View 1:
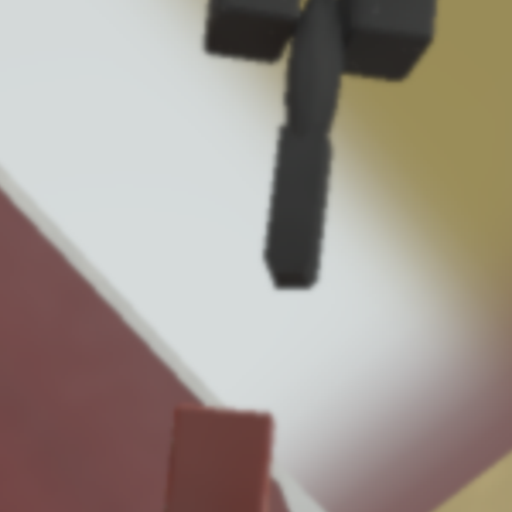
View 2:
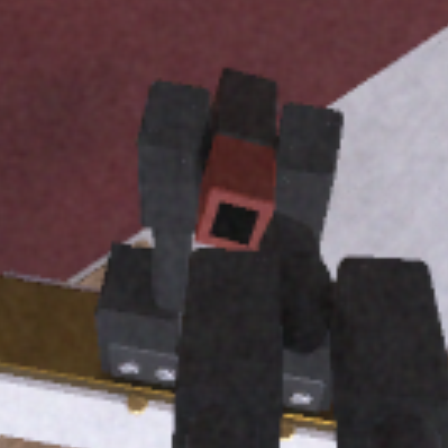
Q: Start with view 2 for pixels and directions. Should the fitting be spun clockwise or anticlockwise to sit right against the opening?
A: anticlockwise
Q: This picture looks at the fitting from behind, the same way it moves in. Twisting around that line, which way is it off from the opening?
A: Clockwise.
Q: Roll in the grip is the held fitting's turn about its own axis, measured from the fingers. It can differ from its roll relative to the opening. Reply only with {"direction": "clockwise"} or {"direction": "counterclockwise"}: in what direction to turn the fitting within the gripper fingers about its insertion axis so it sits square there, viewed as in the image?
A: {"direction": "counterclockwise"}
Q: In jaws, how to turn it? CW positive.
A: -23°
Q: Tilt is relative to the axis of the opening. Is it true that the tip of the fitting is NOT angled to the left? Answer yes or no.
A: no
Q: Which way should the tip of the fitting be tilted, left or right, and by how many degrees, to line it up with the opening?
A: Right, 4 degrees
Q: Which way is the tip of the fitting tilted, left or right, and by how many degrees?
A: Left, 4 degrees
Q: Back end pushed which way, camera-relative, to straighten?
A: Away from the camera.
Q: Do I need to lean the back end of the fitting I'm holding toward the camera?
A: No.
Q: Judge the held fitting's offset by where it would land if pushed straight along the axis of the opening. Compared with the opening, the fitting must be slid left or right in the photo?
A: Left
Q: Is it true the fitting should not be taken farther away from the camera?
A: No
